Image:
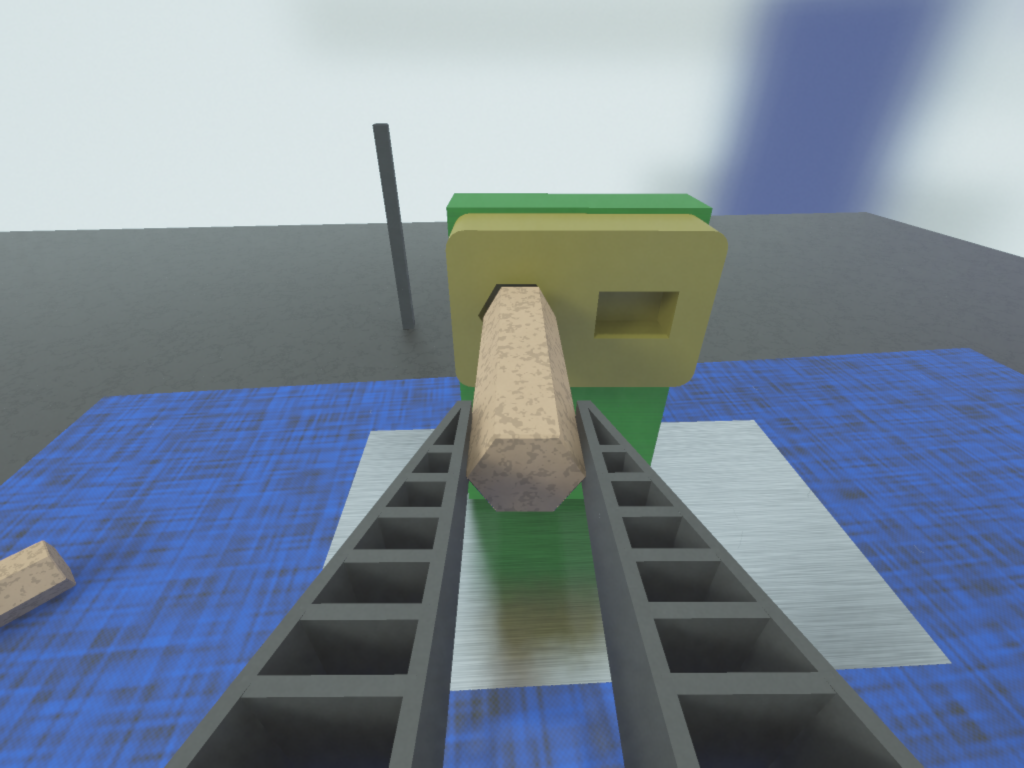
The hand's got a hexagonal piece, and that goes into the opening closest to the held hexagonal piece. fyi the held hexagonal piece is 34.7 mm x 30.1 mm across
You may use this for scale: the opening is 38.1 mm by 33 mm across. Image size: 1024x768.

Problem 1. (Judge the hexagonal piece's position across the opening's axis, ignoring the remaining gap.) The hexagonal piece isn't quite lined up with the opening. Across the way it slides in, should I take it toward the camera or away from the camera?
away
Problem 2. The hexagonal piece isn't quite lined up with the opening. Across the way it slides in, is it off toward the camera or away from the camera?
toward
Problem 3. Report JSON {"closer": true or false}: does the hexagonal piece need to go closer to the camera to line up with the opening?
{"closer": false}
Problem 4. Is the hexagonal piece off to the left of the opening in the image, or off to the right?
It's off to the right.
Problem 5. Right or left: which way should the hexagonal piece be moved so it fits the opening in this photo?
left
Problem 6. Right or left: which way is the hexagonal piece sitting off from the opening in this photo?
right
